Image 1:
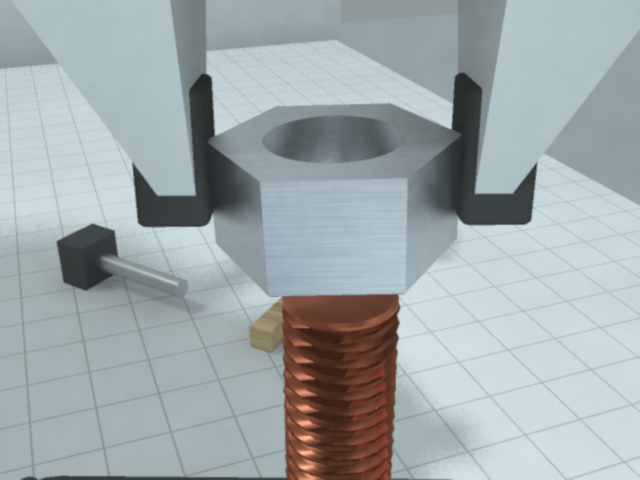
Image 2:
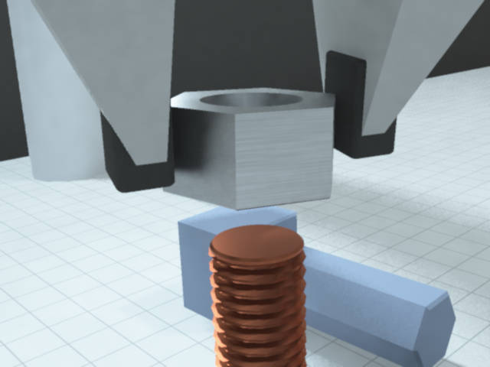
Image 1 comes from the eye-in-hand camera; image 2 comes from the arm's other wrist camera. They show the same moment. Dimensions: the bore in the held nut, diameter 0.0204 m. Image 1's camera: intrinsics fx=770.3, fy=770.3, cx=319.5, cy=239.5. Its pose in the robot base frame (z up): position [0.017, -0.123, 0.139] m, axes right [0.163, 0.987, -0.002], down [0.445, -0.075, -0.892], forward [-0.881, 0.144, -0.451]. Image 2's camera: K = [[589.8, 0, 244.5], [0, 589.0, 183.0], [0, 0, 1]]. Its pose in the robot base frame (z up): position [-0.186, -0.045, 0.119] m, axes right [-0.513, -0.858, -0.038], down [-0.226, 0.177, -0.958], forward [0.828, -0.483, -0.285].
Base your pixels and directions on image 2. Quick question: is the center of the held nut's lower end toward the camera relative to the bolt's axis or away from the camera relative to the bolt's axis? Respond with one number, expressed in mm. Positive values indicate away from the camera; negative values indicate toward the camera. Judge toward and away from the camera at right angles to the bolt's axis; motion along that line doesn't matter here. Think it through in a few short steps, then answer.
Image 2: lower end at (252, 182), bolt at (256, 240)
Image 1: lower end at (336, 242), bolt at (340, 293)
Let g be the gap along the axis, d the offset away from image 2's camera, and s the offset to the right in image 2
s ≈ -0.5 mm
In image 2 it looks 11.7 mm out along the axis: 0.93 g + 0.38 d = 11.7
In image 1 it looks 7.7 mm out along the axis: 0.86 g - 0.48 d + 0.18 s = 7.7
Solving: g = 11.1 mm, d = 3.6 mm
Final answer: 3.6
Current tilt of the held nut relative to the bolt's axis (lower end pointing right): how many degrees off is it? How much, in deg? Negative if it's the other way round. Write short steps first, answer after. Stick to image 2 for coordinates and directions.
Lower end at (252, 182)
10 mm back along its center line: (251, 134)
If it were straight, that would be at (250, 134)
The difference has a component of 1.4 px right
At about 5.03 px/mm, that's 1.4 / 5.03 = 0.3 mm
Its rear end leans asin(0.3 / 10) = 2° that way, so its lower end points left
Final answer: -2
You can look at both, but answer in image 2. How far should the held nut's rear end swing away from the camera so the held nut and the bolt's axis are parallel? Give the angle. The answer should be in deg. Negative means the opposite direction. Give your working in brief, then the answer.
If it were straight, the held nut would be seen about 74° from end-on
It's seen about 74° from end-on
Its rear end leans 74 - 74 = 0°
Final answer: 0
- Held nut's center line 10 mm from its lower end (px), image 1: (334, 182)
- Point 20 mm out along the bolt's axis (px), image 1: (342, 180)
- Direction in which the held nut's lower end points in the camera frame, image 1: [0.03, 0.89, 0.45]
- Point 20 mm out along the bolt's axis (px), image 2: (253, 144)
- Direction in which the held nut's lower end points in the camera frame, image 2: [0.01, 0.96, 0.27]
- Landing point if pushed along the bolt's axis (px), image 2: (254, 233)
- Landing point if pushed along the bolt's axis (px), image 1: (335, 304)
